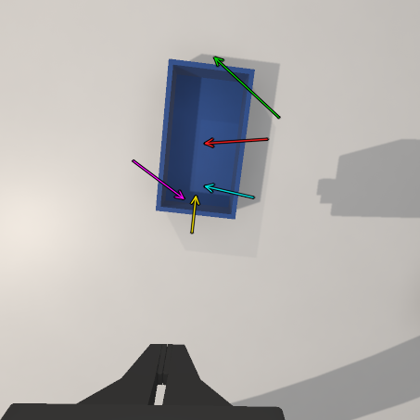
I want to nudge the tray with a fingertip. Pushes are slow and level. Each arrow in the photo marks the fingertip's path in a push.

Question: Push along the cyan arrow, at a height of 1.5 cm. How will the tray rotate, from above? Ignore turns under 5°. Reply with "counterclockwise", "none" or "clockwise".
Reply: clockwise
